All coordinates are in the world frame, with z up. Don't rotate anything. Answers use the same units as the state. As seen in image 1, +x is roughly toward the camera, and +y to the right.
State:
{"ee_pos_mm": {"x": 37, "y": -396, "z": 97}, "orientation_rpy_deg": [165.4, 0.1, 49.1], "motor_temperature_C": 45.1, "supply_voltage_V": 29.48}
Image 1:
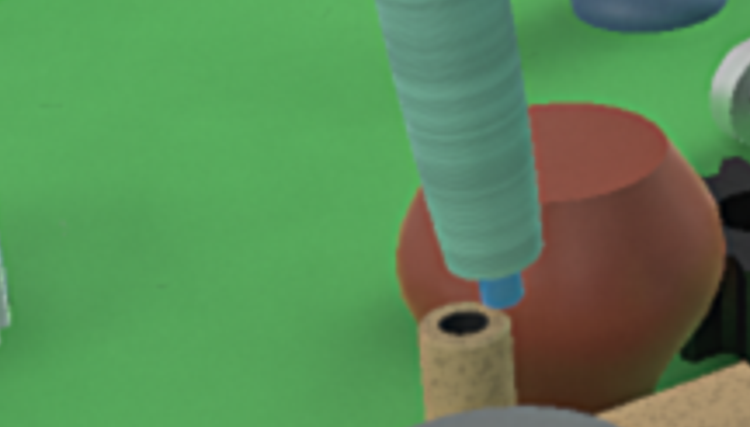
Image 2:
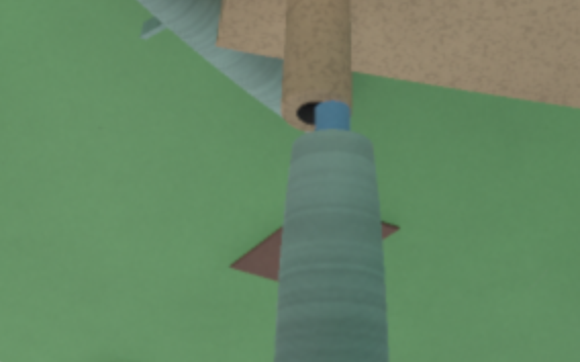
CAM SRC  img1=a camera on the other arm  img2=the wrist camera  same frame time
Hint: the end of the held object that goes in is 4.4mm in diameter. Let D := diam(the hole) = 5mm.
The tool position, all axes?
{"x": 37, "y": -396, "z": 97}

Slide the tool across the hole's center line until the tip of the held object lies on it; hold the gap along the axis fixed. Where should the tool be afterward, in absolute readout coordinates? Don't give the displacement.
{"x": 38, "y": -400, "z": 97}
